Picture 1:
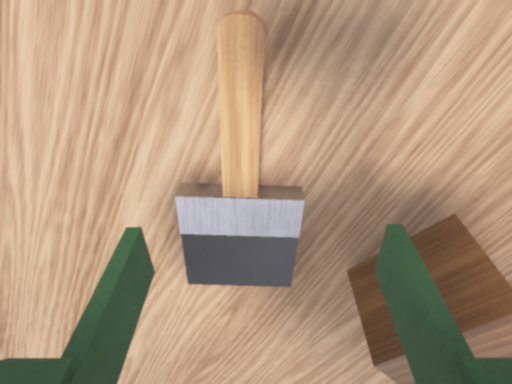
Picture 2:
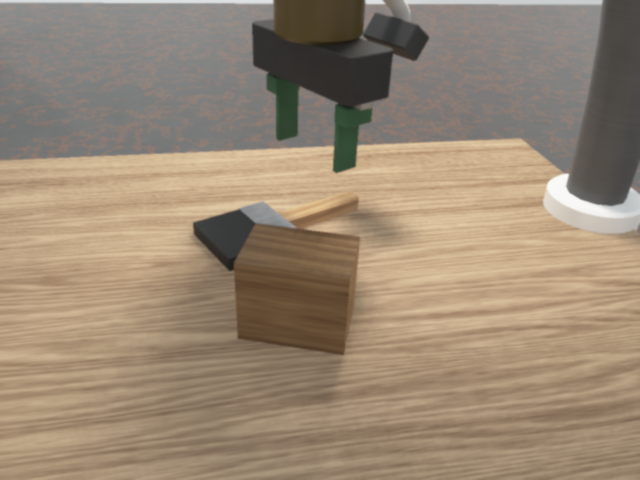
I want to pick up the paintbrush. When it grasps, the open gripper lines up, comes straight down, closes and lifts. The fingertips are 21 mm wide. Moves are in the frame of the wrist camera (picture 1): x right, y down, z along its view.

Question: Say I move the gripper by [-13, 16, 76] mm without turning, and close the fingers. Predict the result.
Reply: The fingers miss it, and close on air.

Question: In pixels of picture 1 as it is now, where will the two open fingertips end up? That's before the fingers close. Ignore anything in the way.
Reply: [170, 252] and [303, 251]
